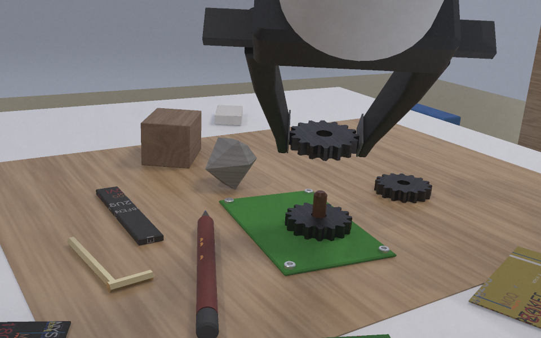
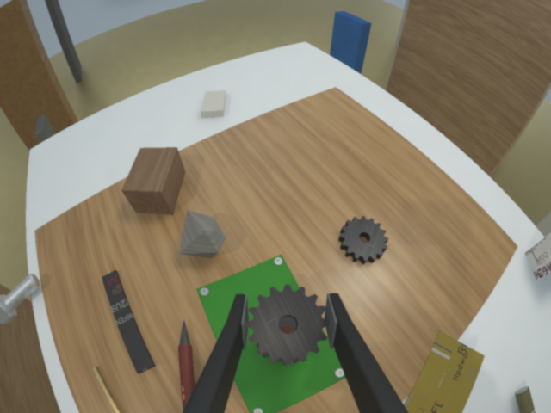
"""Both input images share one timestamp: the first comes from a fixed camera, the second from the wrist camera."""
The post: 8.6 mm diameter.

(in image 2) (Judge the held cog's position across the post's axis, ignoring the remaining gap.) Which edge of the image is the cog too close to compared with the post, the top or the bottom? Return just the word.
bottom

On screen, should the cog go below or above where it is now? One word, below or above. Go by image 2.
above

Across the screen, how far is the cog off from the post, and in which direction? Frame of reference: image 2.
1.0 mm to the left

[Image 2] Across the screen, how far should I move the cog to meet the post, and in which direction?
1.0 mm to the right

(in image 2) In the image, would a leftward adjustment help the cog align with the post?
No

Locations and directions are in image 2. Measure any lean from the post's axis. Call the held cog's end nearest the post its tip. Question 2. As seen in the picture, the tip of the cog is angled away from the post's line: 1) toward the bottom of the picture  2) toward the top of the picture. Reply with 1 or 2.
2

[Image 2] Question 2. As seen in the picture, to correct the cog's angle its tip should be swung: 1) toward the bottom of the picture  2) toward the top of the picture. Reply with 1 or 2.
1

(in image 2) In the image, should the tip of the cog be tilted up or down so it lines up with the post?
down
